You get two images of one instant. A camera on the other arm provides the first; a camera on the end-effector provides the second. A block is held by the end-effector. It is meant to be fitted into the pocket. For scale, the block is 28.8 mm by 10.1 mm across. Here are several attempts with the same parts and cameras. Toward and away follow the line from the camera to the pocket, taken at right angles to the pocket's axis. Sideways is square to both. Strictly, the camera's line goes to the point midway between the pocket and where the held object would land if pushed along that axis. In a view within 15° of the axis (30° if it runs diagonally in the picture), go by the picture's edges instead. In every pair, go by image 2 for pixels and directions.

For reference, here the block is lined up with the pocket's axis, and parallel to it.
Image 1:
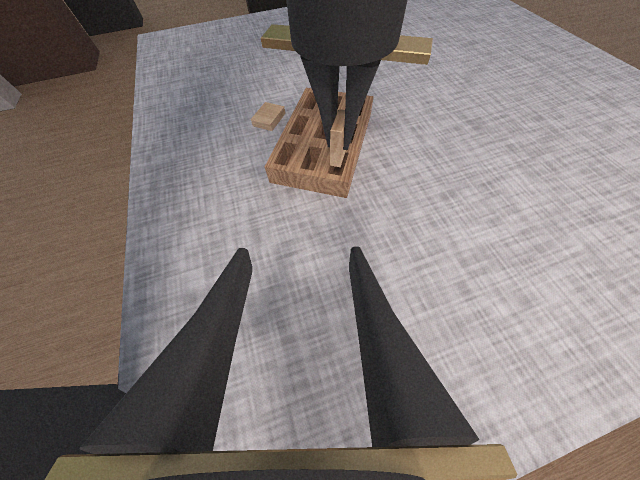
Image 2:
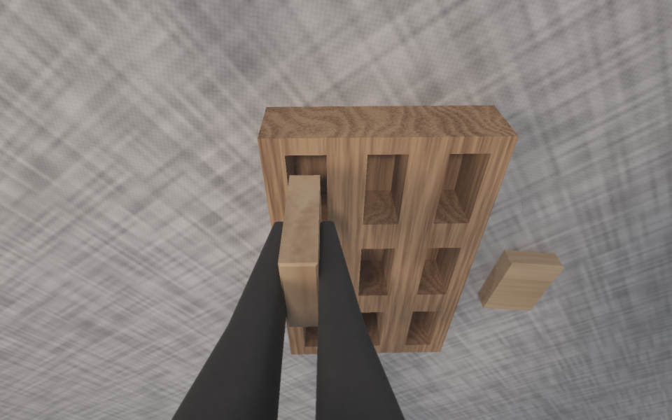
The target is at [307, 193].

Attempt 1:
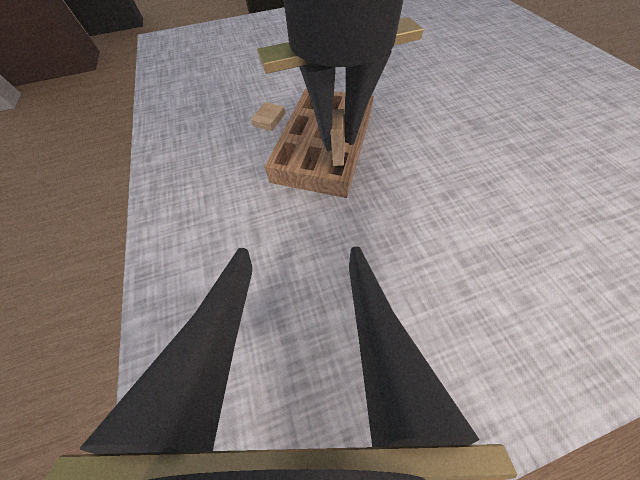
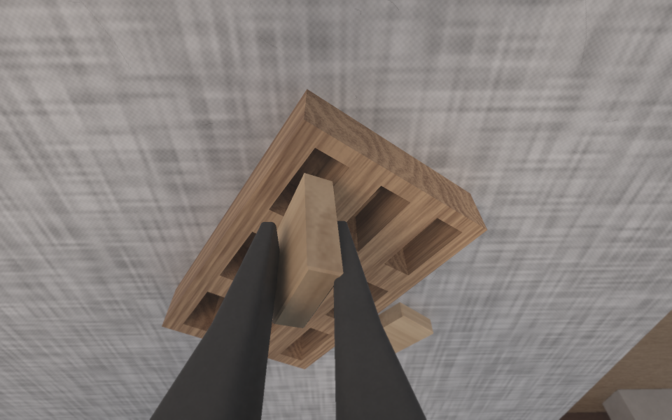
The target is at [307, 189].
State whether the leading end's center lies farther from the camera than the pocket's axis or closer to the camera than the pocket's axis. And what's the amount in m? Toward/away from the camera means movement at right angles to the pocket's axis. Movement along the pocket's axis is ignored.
Farther, 0.002 m

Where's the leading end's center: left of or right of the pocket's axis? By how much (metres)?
Left, 0.001 m
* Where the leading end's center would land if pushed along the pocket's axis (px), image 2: [304, 193]
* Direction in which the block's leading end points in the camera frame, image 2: [-0.08, -0.68, 0.73]

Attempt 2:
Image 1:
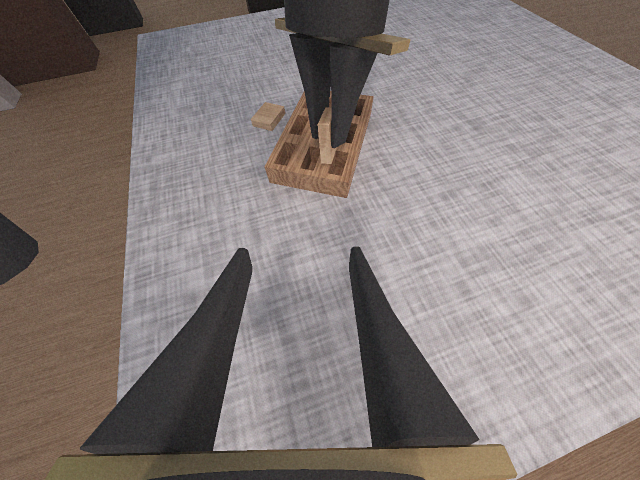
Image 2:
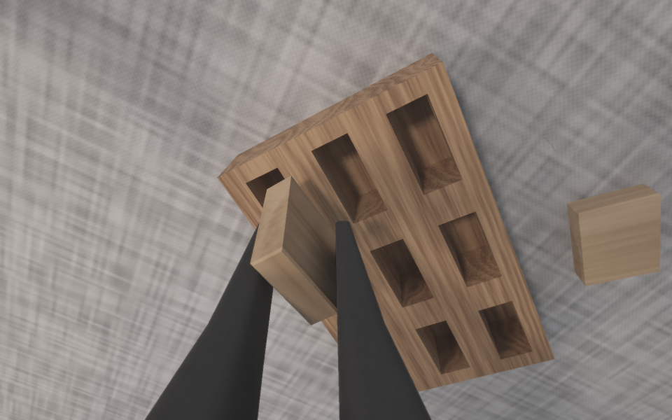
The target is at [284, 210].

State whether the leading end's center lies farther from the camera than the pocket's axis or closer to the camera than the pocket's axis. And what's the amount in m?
Closer, 0.007 m

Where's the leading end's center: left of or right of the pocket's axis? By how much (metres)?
Right, 0.006 m
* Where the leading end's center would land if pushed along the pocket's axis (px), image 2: [305, 201]
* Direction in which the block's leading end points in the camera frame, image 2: [-0.04, -0.55, 0.84]

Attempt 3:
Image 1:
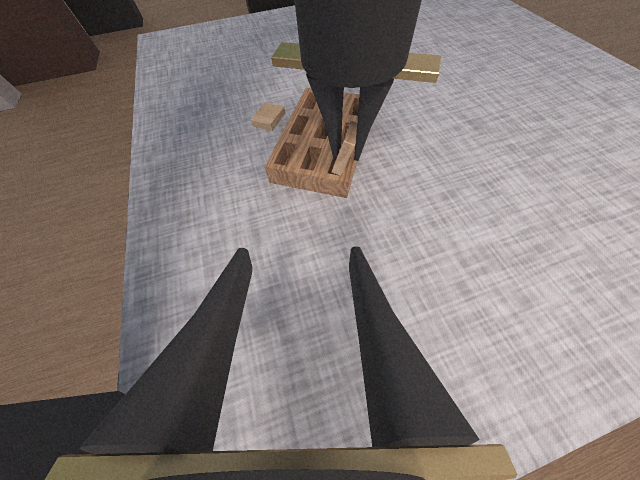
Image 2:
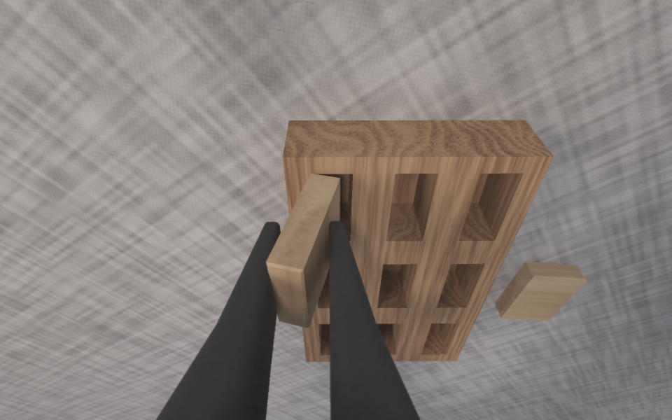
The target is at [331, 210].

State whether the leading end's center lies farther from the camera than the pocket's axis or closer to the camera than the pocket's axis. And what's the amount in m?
Closer, 0.003 m

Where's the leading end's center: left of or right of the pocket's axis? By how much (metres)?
Left, 0.002 m
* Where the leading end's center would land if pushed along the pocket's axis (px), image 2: [326, 203]
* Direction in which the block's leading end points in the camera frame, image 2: [0.25, -0.67, 0.70]

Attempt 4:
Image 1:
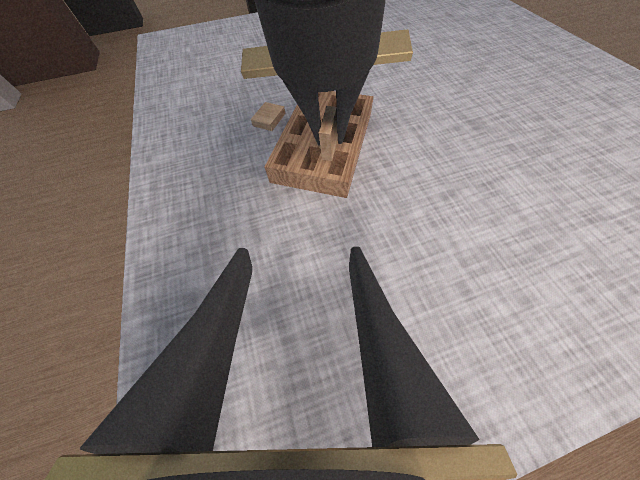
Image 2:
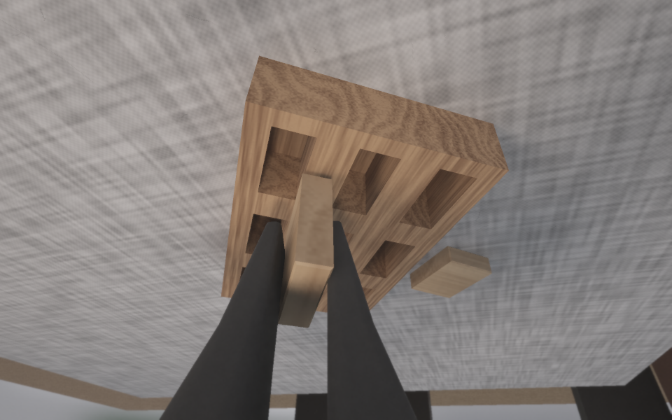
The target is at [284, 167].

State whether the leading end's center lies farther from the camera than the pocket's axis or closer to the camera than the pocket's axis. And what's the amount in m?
Farther, 0.011 m

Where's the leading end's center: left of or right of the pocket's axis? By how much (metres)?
Right, 0.010 m
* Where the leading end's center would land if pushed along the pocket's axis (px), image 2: [309, 191]
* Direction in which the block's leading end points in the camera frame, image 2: [-0.02, -0.65, 0.76]

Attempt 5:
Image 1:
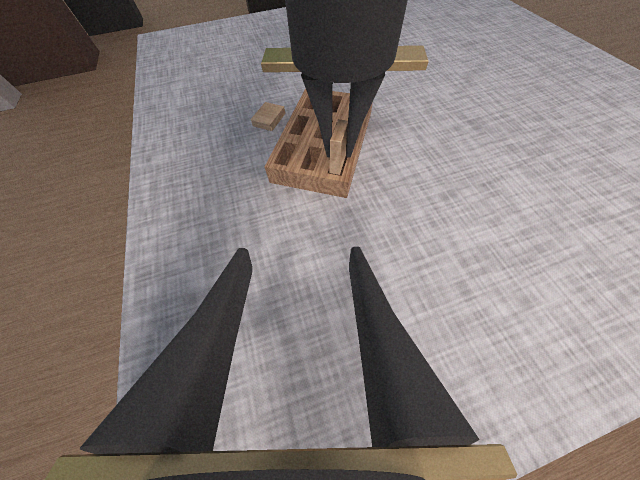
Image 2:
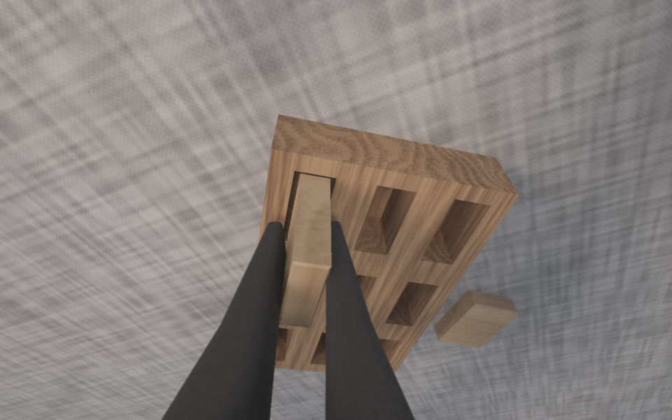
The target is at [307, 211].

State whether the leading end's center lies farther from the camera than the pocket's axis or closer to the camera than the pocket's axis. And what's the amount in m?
Closer, 0.002 m

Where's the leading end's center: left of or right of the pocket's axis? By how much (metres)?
0.000 m
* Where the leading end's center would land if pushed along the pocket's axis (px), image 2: [307, 206]
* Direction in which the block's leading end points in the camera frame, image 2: [-0.02, -0.65, 0.76]
